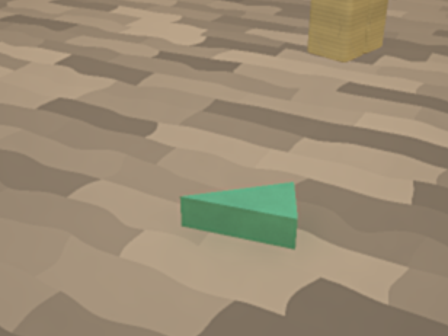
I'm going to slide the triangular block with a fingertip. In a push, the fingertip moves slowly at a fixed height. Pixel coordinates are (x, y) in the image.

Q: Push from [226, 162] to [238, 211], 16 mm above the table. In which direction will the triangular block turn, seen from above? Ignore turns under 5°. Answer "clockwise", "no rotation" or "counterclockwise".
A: counterclockwise

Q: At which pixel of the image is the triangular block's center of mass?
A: [256, 213]
